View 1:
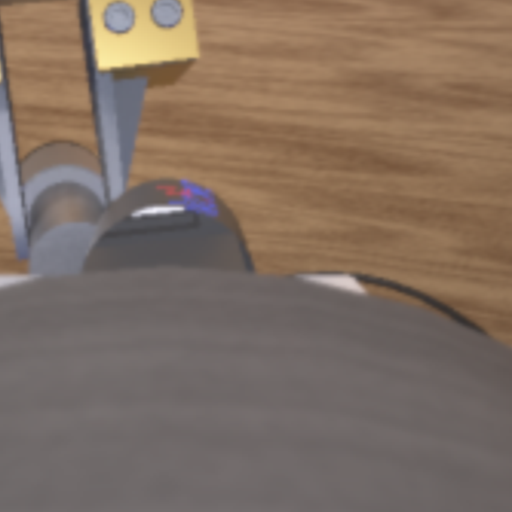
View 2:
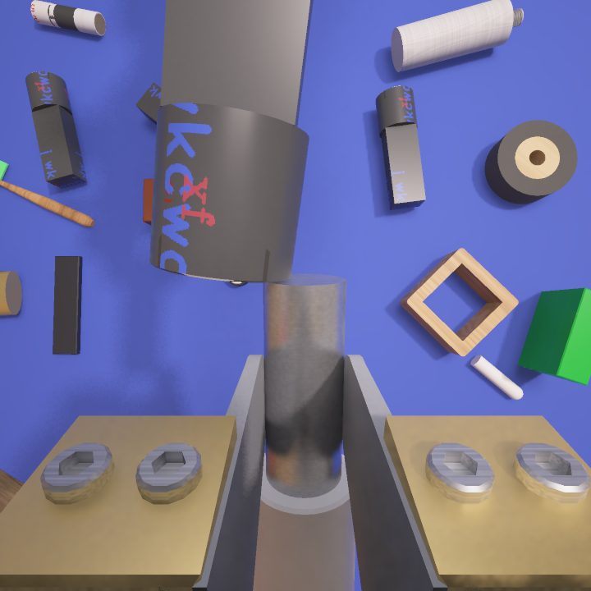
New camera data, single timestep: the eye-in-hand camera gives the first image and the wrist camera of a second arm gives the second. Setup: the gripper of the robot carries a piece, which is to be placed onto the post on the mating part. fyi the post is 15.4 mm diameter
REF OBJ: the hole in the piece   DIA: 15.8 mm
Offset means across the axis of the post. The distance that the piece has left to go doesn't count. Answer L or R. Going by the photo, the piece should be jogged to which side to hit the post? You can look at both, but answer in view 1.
L
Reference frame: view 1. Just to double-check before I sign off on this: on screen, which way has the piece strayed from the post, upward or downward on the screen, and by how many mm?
Upward, 2.3 mm
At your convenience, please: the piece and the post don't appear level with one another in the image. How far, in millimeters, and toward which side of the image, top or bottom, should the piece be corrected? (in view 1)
Toward the bottom, 2.3 mm
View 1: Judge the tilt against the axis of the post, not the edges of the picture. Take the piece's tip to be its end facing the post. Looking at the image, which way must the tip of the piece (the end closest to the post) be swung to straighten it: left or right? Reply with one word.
left
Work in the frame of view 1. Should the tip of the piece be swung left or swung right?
It should be swung left.
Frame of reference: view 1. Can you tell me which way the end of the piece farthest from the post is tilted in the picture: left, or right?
Left
